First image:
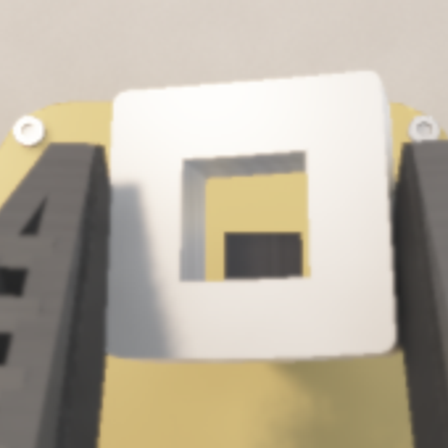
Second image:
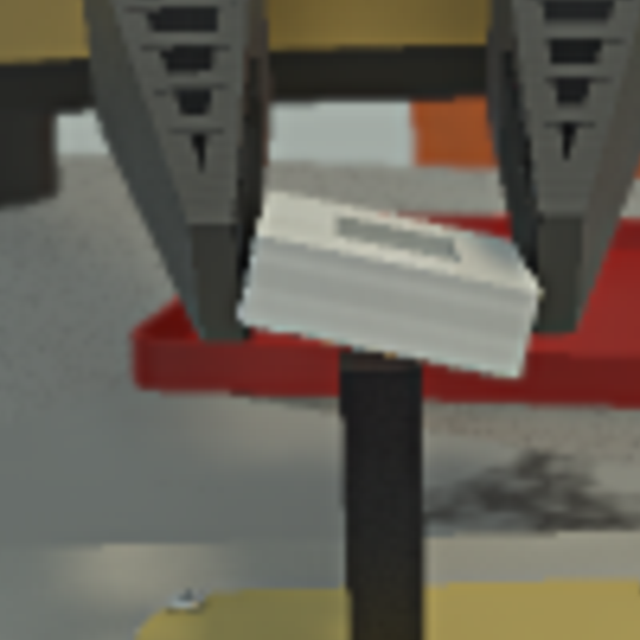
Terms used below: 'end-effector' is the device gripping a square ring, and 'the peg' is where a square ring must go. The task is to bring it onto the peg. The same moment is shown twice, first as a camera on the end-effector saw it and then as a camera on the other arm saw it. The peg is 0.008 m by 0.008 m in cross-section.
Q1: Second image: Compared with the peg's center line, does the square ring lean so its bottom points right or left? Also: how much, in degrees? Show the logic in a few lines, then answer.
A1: Bottom at (378, 320)
10 mm back along its center line: (400, 220)
If it were straight, that would be at (375, 218)
The difference has a component of 24.3 px right
At about 10.51 px/mm, that's 24.3 / 10.51 = 2.3 mm
Its top leans asin(2.3 / 10) = 13° that way, so its bottom points left
=> left, 13°
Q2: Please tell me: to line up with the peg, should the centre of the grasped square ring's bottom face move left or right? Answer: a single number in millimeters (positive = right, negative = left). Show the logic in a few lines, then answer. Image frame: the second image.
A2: Bottom at (378, 320), peg at (379, 359)
Gap along the axis ≈ 4.8 mm
Pushed straight on, it lands at (379, 367)
Its miss has a component of 0.7 px left
Scale that way ≈ 10.16 px/mm
Offset = 0.7 / 10.16 = 0.1 mm
=> +0.1
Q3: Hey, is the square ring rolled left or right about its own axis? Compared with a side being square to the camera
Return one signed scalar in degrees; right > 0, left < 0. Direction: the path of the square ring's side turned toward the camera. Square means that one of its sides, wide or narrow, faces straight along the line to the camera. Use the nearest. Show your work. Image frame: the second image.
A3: Across its bottom, its midline runs from (247, 293) to (507, 346)
Square to the camera, that would run from (247, 292) to (508, 348)
So it's rolled about 3° right
=> +3
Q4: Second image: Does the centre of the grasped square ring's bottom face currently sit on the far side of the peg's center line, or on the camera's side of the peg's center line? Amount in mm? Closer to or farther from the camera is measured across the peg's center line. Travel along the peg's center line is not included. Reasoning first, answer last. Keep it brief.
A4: Bottom at (378, 320), peg at (379, 359)
Gap along the axis ≈ 4.8 mm
Pushed straight on, it lands at (379, 367)
Its miss has a component of 8.1 px towards the camera
Scale that way ≈ 2.72 px/mm
Offset = 8.1 / 2.72 = 3.0 mm
=> camera's side, 3.0 mm
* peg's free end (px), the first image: (263, 269)
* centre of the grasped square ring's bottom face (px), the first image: (264, 232)
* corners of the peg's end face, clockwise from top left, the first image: (223, 232), (302, 231), (303, 307), (223, 307)
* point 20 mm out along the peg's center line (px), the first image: (265, 231)
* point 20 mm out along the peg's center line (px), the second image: (375, 159)
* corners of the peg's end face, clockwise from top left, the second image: (340, 350), (418, 348), (421, 369), (339, 371)
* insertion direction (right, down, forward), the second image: [0.01, 0.94, 0.33]
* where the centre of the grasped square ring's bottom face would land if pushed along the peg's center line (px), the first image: (264, 241)
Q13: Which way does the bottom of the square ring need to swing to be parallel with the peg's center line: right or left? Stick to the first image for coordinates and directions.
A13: left
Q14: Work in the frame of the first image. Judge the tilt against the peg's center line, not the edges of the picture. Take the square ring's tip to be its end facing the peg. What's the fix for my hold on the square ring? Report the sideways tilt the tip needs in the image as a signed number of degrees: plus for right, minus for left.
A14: -13°
